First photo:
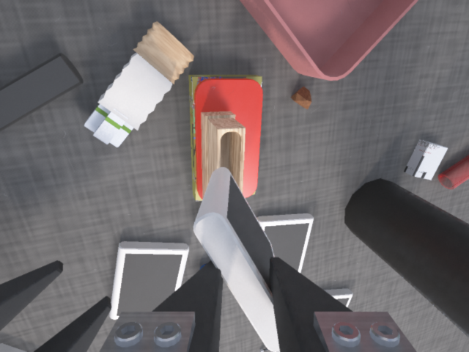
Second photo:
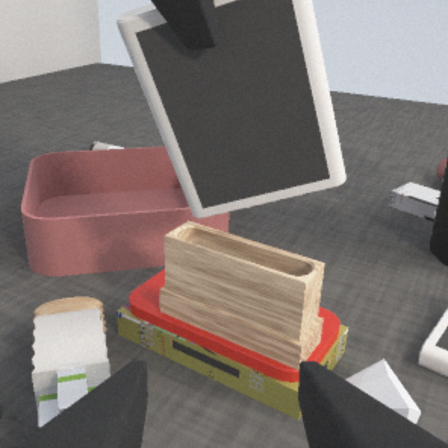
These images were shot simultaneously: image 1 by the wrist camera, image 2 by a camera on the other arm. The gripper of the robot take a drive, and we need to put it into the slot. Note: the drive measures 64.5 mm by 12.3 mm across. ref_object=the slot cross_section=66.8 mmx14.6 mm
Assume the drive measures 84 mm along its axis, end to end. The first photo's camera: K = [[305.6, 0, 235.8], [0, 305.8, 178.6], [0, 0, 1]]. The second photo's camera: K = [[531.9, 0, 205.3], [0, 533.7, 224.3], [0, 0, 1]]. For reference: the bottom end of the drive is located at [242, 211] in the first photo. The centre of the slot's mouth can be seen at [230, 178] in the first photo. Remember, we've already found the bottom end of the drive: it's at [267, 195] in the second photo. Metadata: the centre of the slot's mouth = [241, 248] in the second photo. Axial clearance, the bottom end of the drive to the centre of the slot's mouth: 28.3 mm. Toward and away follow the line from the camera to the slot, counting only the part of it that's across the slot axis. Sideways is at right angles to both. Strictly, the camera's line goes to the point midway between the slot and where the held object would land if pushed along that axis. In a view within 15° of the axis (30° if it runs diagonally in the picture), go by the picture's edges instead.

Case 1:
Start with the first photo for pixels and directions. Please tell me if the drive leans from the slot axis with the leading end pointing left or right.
right
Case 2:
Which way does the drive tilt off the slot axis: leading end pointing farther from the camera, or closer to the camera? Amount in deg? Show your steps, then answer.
Leading end at [242, 211]
50 mm back along its center line: [244, 247]
If it were straight, that would be at [274, 261]
The difference has a component of 24.0 px closer to the camera
At about 1.52 px/mm, that's 24.0 / 1.52 = 15.8 mm
Its tail end leans asin(15.8 / 50) = 18° that way, so its leading end points farther from the camera
So: farther, 18°
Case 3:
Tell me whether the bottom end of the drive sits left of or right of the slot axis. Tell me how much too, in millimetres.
left, 6.2 mm
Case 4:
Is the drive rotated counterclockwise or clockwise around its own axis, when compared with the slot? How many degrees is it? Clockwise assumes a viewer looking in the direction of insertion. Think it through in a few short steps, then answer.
Across its leading end, its midline runs from [235, 215] to [249, 208]
Matched to the slot, that would run from [234, 211] to [250, 211]
So it's rolled about 29° counterclockwise
So: counterclockwise, 29°
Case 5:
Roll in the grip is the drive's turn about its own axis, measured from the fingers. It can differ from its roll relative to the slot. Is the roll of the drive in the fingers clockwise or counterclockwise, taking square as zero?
counterclockwise
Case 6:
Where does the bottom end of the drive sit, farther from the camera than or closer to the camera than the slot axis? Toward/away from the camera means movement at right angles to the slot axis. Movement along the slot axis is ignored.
farther
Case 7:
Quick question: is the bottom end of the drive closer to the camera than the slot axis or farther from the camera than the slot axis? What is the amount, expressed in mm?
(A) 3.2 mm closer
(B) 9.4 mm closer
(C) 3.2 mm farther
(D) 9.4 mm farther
D
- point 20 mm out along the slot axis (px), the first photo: [239, 190]
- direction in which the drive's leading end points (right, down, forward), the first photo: [0.00, -0.23, 0.97]
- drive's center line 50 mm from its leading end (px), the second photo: [233, 83]
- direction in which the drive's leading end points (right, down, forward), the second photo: [0.31, 0.78, 0.55]
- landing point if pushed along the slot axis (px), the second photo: [262, 255]
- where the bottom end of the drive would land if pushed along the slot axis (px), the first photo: [229, 192]
